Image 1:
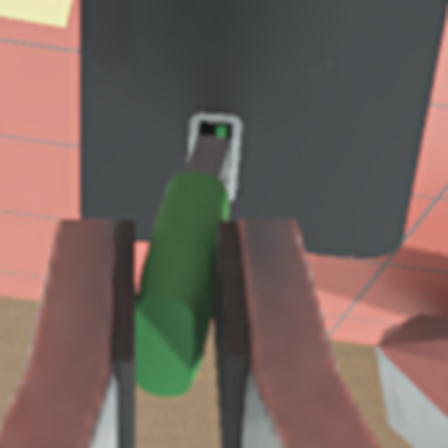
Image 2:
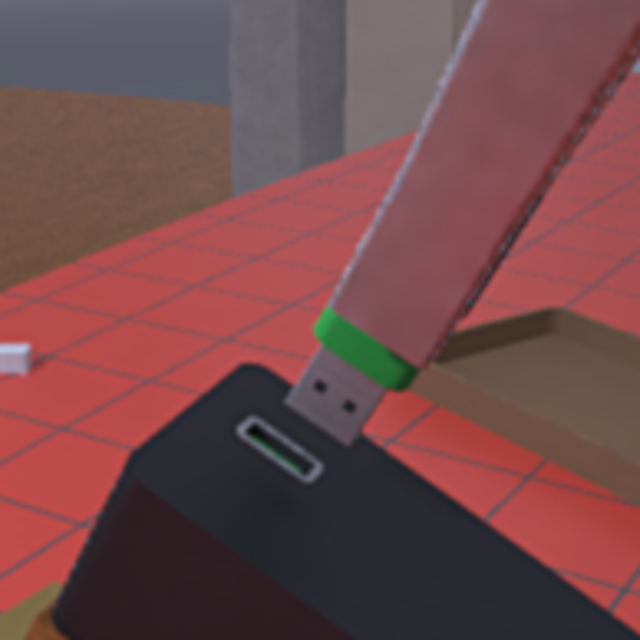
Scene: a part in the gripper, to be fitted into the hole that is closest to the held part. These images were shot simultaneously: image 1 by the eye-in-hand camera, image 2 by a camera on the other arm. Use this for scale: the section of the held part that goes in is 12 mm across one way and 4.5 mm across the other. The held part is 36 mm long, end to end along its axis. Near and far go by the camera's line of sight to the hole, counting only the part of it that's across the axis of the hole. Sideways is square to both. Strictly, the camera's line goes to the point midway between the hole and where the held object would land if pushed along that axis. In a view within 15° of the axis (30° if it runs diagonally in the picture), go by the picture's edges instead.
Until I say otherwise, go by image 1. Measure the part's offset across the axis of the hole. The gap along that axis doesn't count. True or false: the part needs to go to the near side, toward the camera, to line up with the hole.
False
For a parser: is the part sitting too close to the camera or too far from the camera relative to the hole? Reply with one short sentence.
It is too close to the camera.
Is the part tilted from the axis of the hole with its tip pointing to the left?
no
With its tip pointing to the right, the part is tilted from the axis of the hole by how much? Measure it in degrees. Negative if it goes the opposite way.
7
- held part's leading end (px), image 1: (212, 174)
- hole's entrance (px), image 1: (213, 159)
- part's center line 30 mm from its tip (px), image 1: (171, 317)
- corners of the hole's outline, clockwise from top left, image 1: (198, 119), (234, 122), (227, 197), (193, 194)
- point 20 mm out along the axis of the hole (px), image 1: (207, 246)
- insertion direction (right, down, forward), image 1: [0.08, -0.62, 0.78]
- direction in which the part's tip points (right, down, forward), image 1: [0.20, -0.61, 0.77]
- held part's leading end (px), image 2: (320, 421)
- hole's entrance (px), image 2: (279, 449)
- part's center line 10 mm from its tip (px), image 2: (353, 370)
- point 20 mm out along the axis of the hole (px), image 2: (337, 353)
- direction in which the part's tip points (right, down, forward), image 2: [-0.46, 0.72, 0.51]
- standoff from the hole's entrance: 8.5 mm
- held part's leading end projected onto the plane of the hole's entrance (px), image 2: (296, 460)
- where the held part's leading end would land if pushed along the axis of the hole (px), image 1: (214, 139)
